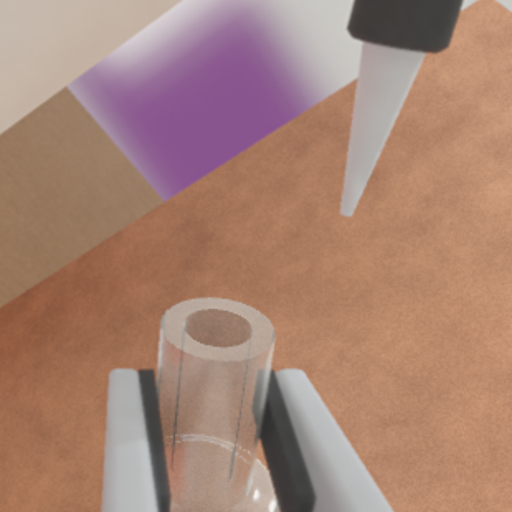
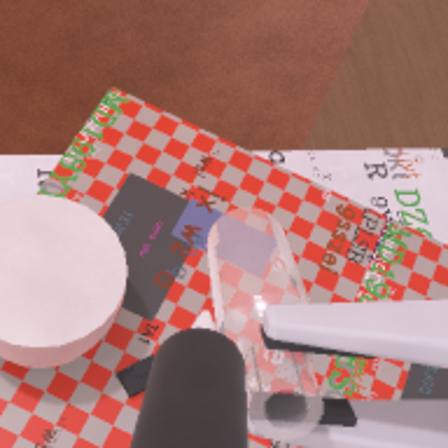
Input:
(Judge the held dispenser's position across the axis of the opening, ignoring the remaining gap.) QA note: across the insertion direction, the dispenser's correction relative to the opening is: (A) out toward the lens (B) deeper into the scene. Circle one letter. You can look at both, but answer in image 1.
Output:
A
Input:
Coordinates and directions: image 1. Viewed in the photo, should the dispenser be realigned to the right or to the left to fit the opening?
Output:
Left
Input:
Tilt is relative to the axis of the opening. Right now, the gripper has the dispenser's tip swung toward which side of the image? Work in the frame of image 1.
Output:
Left
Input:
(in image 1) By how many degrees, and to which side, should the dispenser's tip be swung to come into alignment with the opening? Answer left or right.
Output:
5 degrees, right
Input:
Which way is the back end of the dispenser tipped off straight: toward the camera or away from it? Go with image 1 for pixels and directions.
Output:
The back end is tipped away from the camera.
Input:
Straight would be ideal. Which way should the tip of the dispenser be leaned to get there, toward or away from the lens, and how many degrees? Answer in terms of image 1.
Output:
Away from the lens, 8°
